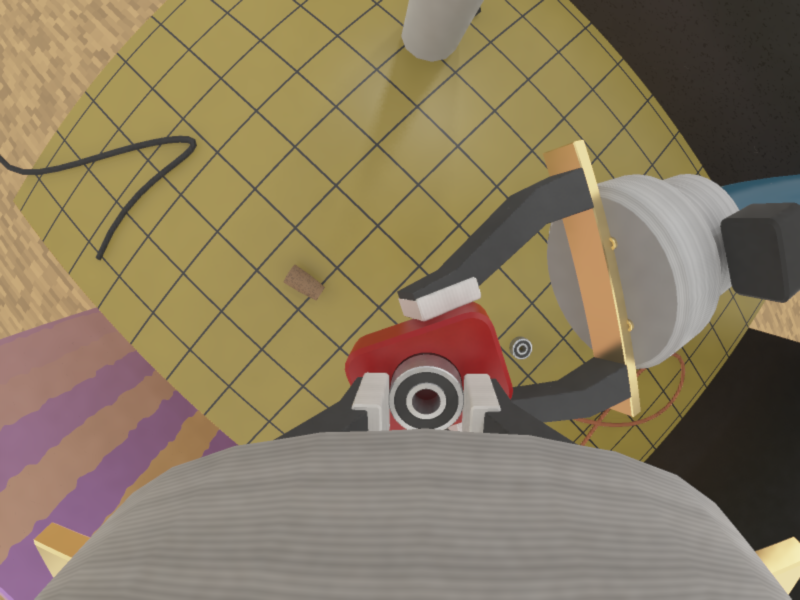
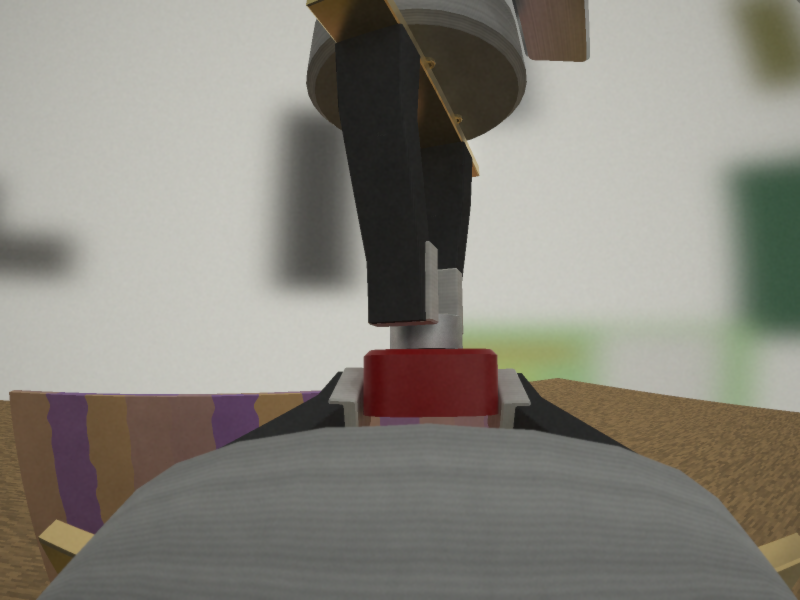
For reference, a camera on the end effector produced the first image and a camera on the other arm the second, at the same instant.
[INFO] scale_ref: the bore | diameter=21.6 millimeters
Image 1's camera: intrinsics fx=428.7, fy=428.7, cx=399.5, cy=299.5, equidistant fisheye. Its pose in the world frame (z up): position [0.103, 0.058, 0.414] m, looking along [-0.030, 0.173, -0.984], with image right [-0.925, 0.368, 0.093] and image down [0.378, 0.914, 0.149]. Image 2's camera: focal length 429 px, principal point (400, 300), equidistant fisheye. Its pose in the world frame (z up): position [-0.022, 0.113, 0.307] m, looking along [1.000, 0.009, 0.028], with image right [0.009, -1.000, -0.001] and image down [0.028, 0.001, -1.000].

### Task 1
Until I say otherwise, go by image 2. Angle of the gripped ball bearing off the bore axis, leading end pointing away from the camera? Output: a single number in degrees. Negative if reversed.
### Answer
0

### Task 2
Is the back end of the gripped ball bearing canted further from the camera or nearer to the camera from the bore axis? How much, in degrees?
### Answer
0°

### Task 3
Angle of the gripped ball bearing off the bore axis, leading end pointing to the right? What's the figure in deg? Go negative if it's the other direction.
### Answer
0

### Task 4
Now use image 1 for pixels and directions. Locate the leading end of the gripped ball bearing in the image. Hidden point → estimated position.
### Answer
(426, 387)

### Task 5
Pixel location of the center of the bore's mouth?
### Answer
(426, 386)

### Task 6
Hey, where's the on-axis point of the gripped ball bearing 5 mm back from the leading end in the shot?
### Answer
(426, 394)

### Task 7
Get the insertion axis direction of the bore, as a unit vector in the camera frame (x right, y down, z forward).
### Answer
[0.06, -0.21, 0.98]

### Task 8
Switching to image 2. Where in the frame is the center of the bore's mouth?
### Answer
(426, 355)

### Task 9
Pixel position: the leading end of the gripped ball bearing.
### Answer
(426, 351)

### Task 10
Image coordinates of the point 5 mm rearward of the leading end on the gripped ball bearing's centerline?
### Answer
(426, 334)

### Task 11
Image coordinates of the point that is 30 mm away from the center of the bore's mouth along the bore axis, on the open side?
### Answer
(425, 256)

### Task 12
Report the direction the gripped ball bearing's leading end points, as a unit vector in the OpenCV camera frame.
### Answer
[0.00, 0.98, -0.20]

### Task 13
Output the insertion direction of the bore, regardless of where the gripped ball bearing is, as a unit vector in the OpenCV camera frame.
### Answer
[0.00, 0.98, -0.20]

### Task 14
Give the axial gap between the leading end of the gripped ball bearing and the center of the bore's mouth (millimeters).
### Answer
1.3 mm

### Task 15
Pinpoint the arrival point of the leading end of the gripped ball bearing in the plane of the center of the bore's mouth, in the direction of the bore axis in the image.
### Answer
(426, 355)

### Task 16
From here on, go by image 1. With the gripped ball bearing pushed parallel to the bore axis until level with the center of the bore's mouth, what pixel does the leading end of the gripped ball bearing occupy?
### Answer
(426, 386)
